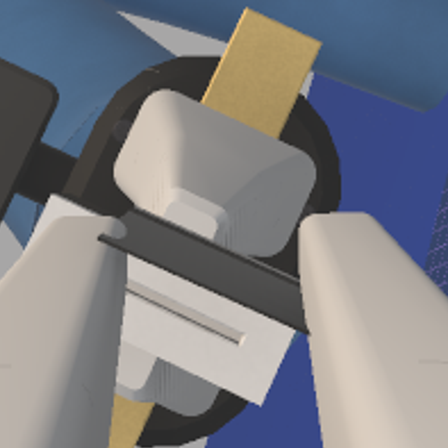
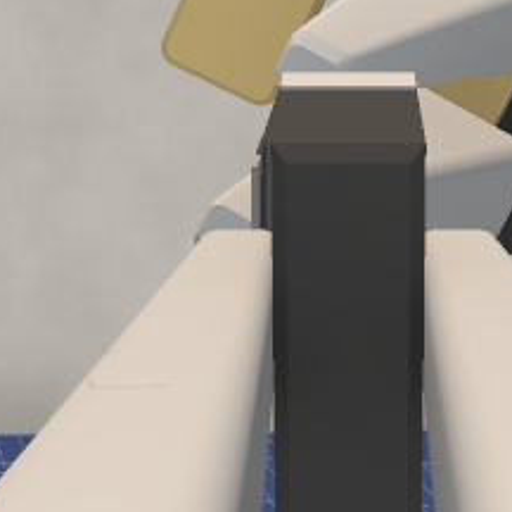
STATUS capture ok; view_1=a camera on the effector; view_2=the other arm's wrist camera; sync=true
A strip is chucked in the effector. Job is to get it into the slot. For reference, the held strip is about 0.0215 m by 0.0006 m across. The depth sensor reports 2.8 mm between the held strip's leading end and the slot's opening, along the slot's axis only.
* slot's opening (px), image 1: (155,299)
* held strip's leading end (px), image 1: (219,245)
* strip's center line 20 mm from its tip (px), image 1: (217,260)
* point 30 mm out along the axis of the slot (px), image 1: (143,323)
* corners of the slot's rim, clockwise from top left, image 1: (72,253), (243,335), (239,345), (67,263)
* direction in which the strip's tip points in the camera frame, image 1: [0.02, 0.06, 1.00]
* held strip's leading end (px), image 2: (253,276)
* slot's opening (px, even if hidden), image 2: (348,245)
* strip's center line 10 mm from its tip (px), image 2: (263,241)
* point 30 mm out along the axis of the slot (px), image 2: (348,152)
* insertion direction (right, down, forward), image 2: [0.00, 0.23, -0.97]
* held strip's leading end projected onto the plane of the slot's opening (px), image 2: (252,287)
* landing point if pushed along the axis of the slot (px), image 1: (218,244)
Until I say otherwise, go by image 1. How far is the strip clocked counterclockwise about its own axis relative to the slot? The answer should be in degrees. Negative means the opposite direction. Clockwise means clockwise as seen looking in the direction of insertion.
1.1
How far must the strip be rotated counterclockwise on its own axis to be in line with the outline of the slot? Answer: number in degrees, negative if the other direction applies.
-1.1
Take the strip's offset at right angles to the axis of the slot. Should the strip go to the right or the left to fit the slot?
It should go to the left.
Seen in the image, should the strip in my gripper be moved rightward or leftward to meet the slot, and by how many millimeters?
Leftward, 7.4 mm
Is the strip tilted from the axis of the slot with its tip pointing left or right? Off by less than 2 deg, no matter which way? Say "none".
none
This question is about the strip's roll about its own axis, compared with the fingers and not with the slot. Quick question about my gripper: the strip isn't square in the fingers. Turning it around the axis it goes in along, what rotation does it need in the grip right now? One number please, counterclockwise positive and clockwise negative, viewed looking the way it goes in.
24.8°
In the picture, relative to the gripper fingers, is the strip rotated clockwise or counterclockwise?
It's rotated clockwise.
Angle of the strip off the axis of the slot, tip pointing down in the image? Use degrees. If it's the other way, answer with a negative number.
-2.0
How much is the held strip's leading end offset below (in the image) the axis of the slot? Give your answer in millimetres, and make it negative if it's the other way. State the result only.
-6.3
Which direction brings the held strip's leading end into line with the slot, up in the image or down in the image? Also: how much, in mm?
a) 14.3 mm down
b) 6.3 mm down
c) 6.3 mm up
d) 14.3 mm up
b
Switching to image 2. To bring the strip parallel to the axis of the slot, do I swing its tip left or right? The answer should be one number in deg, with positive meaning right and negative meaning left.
2.1
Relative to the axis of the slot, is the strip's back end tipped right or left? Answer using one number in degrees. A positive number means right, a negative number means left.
2.1
